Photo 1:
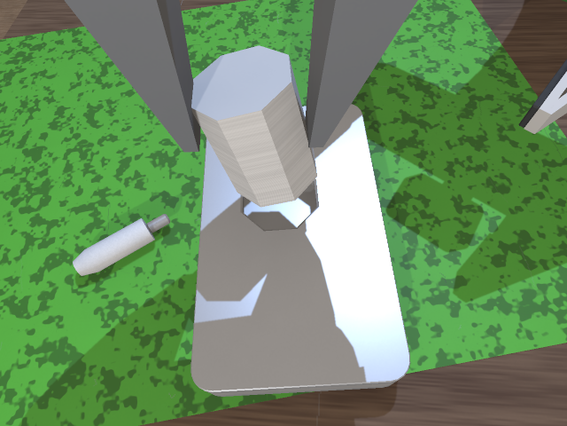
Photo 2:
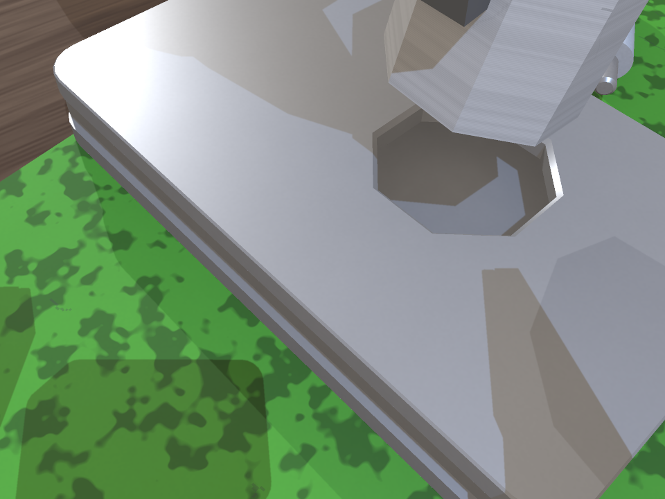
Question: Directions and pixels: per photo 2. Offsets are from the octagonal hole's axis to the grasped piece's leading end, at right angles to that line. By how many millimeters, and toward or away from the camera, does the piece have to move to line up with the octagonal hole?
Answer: 0.6 mm toward the camera.
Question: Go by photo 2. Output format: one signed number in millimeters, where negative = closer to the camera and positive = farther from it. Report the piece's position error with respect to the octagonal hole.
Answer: 0.6
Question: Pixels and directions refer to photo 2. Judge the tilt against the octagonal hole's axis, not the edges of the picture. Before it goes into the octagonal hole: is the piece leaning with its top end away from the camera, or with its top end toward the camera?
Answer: away
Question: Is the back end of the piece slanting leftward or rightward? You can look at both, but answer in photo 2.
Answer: It slants rightward.
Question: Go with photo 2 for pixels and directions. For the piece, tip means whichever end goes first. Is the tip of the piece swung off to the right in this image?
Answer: No.
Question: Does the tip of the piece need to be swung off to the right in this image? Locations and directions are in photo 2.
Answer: Yes.
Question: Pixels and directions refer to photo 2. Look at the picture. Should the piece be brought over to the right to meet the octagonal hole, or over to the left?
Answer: right
